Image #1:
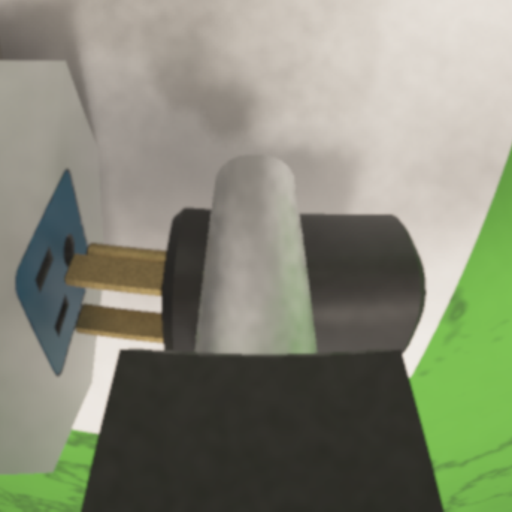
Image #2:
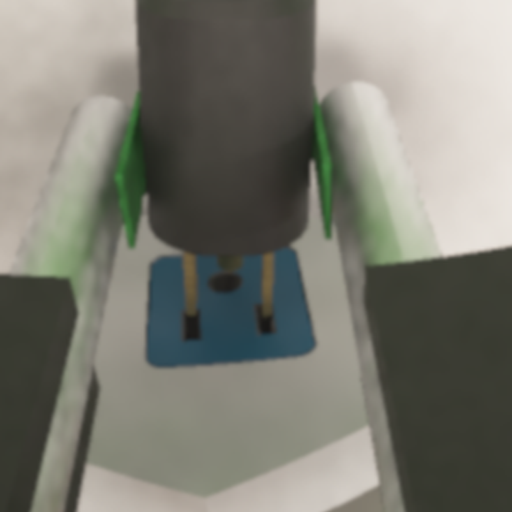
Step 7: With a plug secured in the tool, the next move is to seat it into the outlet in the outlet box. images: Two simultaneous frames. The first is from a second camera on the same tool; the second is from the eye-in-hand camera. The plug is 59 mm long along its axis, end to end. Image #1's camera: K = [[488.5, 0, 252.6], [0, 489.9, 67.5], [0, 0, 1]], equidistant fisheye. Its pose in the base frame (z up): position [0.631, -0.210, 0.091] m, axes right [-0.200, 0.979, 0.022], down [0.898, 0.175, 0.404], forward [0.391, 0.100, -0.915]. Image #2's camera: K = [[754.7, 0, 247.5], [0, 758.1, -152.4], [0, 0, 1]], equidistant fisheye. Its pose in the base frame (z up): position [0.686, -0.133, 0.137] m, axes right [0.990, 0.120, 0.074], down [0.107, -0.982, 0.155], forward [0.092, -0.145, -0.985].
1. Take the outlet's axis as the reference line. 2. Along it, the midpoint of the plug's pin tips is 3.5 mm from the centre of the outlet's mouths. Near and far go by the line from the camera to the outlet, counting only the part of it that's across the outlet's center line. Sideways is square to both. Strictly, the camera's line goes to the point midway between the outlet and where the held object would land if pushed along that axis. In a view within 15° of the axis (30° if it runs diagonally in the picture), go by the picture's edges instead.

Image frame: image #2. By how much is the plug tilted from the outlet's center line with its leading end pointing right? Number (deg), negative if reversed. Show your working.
Leading end at x=229, y=285
50 mm back along its center line: x=226, y=32
If it were straight, that would be at x=204, y=33
The difference has a component of 22.3 px right
At about 6.75 px/mm, that's 22.3 / 6.75 = 3.3 mm
Its back end leans asin(3.3 / 50) = 4° that way, so its leading end points left
Final answer: -4
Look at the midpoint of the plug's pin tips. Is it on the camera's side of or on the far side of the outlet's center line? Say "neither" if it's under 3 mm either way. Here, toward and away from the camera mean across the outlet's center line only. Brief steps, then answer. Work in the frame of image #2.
Image #2: leading end at x=229, y=285, outlet at x=226, y=302
Image #1: leading end at x=80, y=274, outlet at x=61, y=272
Let g be the gap along the axis, d the offset away from image #2's camera, and s the offset to the right in image #2
s ≈ 0.9 mm
In image #2 it looks 3.0 mm out along the axis: 0.73 g + 0.69 d = 3.0
In image #1 it looks 0.0 mm across the axis (down is positive): -0.77 d + 0.64 s = 0.0
Solving: g = 3.4 mm, d = 0.7 mm
Final answer: neither
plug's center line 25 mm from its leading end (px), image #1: x=217, y=288
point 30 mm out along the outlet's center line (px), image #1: x=225, y=282
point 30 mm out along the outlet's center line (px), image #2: x=211, y=168
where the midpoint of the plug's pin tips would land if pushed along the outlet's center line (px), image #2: x=231, y=299
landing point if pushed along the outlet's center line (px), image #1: x=63, y=273
